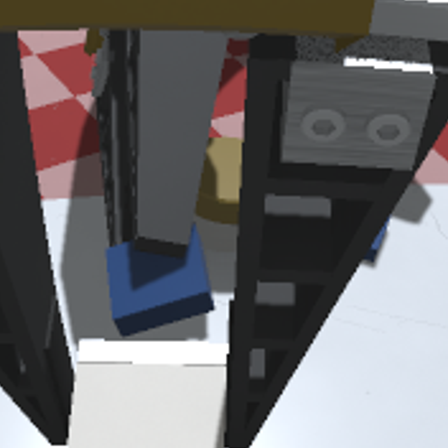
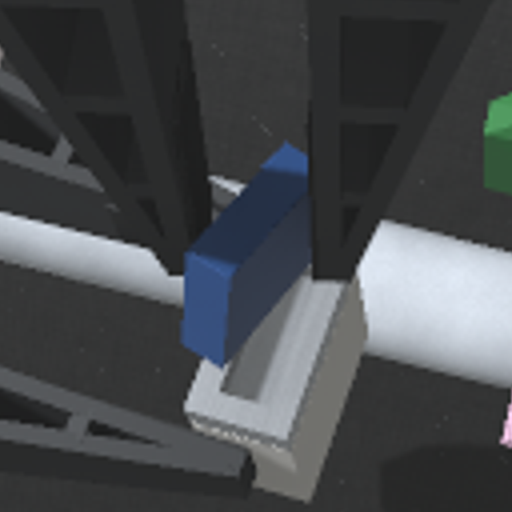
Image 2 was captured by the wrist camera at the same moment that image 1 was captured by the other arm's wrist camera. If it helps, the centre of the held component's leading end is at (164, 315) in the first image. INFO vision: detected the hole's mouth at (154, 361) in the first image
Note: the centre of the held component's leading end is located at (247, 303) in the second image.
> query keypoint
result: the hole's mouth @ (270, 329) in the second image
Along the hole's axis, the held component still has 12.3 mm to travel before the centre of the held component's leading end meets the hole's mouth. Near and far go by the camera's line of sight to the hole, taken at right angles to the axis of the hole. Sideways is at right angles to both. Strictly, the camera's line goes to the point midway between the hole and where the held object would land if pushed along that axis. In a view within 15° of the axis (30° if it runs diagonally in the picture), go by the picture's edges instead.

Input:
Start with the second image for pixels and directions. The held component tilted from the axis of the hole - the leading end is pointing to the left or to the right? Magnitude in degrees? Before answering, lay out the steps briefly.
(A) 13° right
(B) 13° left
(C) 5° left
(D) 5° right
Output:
Leading end at (247, 303)
20 mm back along its center line: (255, 230)
If it were straight, that would be at (227, 245)
The difference has a component of 31.3 px to the right
At about 6.88 px/mm, that's 31.3 / 6.88 = 4.5 mm
Its tail end leans asin(4.5 / 20) = 13° that way, so its leading end points to the left
Answer: B
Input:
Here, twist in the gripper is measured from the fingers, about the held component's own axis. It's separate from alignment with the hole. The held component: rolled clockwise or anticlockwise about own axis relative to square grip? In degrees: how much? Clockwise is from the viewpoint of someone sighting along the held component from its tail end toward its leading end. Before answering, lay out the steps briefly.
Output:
Across its leading end, its midline runs from (228, 291) to (267, 316)
Square in the fingers, that would run from (223, 301) to (271, 305)
So it's rolled about 30° clockwise
Answer: 30° clockwise
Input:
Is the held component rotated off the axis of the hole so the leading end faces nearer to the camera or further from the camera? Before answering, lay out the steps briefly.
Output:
Leading end at (247, 303)
20 mm back along its center line: (255, 230)
If it were straight, that would be at (227, 245)
The difference has a component of 6.7 px further from the camera
At about 6.04 px/mm, that's 6.7 / 6.04 = 1.1 mm
Its tail end leans asin(1.1 / 20) = 3° that way, so its leading end points nearer to the camera
Answer: nearer
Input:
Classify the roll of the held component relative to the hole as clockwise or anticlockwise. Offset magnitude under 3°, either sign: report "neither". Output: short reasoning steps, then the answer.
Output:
Across its leading end, its midline runs from (228, 291) to (267, 316)
Matched to the hole, that would run from (225, 295) to (270, 311)
So it's rolled about 14° clockwise
Answer: clockwise
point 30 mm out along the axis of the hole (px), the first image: (163, 261)
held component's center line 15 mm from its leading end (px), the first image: (157, 272)
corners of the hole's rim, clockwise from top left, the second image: (271, 256), (320, 269), (268, 406), (218, 392)
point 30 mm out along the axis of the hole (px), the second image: (243, 246)
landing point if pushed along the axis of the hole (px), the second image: (258, 335)
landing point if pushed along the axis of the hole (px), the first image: (160, 358)
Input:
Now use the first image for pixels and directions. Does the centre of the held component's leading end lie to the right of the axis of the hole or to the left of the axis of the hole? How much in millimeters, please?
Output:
1.3 mm right
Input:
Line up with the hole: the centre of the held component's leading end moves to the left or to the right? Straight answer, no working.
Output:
left
